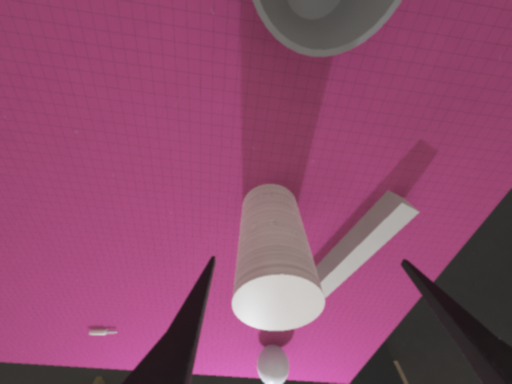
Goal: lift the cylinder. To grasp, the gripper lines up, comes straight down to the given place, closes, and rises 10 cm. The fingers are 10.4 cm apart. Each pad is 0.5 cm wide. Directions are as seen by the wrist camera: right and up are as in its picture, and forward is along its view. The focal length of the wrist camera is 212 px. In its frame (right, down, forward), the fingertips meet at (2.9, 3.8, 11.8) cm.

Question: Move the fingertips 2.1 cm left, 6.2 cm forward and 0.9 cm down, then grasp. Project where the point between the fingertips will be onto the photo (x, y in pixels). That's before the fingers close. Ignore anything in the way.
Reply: (266, 247)

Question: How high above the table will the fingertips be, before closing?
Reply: 6.0 cm

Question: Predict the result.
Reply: It's held firmly, and lifts cleanly.
